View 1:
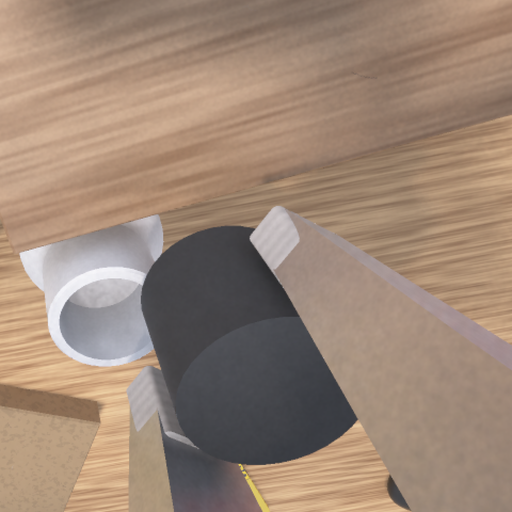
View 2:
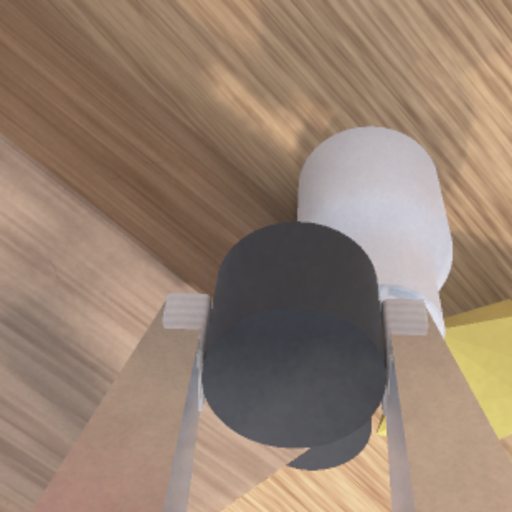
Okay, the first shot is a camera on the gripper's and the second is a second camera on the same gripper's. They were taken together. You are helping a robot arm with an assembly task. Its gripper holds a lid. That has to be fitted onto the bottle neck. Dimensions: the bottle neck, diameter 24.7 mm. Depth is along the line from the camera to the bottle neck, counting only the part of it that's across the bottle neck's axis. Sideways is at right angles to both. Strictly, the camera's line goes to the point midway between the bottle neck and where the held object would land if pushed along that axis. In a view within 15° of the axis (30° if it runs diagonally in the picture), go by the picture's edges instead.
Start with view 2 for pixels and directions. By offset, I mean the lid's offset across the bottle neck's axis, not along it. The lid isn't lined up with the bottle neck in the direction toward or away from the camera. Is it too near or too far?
Too near

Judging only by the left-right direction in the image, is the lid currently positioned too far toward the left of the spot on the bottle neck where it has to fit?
Yes
